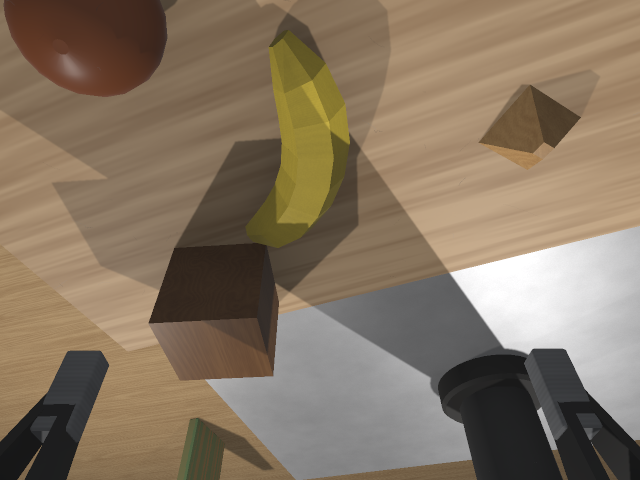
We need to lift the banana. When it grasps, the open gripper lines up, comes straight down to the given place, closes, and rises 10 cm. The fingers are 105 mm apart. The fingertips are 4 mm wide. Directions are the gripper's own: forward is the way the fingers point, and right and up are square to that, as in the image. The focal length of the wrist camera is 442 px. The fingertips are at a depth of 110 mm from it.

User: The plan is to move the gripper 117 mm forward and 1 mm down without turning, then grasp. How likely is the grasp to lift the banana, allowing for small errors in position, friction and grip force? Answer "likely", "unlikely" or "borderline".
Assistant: borderline
